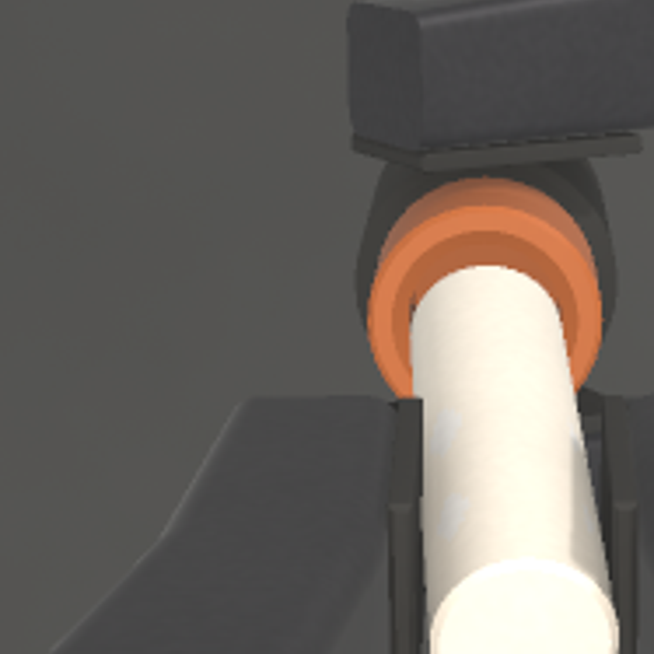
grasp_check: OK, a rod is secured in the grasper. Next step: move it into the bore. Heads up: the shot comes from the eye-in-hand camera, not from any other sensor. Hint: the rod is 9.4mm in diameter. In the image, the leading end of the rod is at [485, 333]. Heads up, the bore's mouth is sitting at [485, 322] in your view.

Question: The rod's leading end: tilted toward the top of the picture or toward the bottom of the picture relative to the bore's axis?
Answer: up
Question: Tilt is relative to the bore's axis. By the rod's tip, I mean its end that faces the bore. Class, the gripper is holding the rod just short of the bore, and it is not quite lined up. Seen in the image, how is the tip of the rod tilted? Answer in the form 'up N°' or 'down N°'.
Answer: up 10.7°
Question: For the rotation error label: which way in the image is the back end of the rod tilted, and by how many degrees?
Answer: Right, 3.1°
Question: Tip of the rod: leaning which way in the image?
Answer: Left
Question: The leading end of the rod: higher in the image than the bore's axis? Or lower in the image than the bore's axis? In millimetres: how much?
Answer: 1.7 mm higher
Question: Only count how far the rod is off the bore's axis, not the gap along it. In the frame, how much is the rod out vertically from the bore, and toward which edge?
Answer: 1.7 mm, toward the top edge
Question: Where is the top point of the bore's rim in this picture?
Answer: [484, 247]
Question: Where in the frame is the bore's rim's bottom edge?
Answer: [486, 397]
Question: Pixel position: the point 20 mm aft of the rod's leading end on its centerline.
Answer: [503, 473]
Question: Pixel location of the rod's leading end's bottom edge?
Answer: [486, 396]
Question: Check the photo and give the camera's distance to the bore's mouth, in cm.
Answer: 18.6 cm
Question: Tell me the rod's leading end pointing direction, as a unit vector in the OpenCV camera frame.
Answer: [-0.09, -0.44, 0.90]
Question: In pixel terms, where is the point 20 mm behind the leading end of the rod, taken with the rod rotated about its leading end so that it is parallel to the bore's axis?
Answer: [483, 411]
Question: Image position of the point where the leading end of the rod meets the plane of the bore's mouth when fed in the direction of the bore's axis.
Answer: [487, 296]
